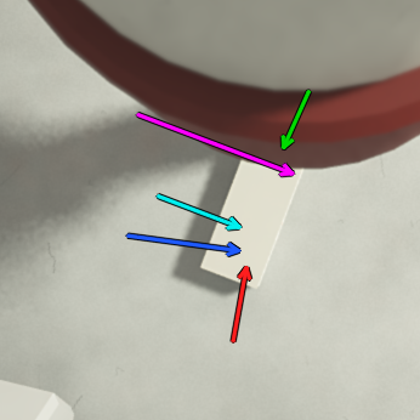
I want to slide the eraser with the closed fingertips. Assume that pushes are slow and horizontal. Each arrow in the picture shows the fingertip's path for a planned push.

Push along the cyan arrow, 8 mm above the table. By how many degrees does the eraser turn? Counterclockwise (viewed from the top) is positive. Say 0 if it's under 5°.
33
